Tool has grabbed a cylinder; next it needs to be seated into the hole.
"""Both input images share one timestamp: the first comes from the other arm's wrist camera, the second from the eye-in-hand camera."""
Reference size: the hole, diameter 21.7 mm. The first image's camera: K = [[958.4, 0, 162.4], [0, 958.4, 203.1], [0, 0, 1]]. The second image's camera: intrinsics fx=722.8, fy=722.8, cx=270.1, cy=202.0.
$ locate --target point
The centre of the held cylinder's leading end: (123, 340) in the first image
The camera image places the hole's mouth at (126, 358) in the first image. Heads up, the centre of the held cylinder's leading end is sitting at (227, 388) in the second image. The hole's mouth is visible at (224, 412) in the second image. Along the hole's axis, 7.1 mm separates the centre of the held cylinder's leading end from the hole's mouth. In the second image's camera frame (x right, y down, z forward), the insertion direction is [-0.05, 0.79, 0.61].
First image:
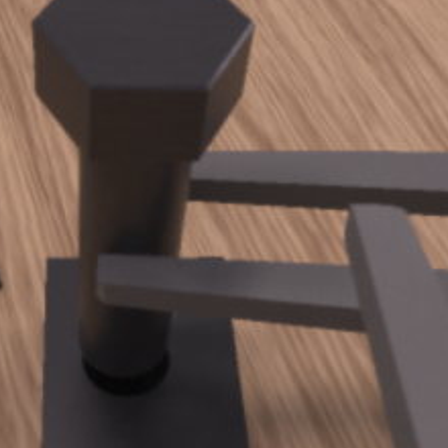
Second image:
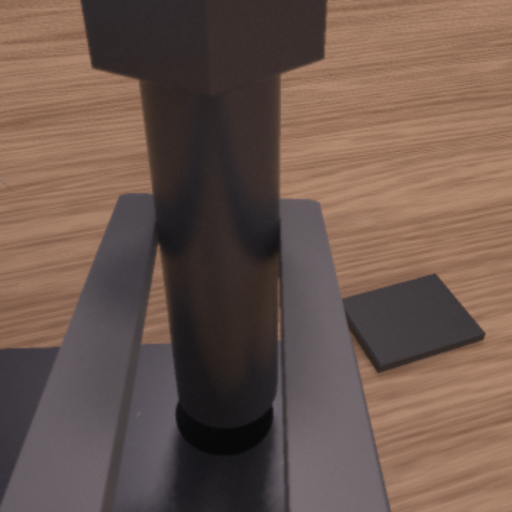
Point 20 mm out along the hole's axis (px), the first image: (129, 310)
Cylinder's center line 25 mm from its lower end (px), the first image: (127, 280)
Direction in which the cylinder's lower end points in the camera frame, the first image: [-0.07, 0.64, 0.77]
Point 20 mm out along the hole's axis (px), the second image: (225, 351)
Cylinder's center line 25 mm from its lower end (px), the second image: (223, 306)
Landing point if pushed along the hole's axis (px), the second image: (227, 408)
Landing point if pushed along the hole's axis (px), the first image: (122, 356)
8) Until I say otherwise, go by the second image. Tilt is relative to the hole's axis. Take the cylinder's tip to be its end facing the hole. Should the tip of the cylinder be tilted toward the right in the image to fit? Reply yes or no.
no
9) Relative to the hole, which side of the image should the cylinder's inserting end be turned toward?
Left
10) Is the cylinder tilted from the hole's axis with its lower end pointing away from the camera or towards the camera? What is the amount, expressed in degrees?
0.1° towards
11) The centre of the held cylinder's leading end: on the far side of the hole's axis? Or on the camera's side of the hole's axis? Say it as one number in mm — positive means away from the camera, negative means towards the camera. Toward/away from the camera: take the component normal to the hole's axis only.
0.9
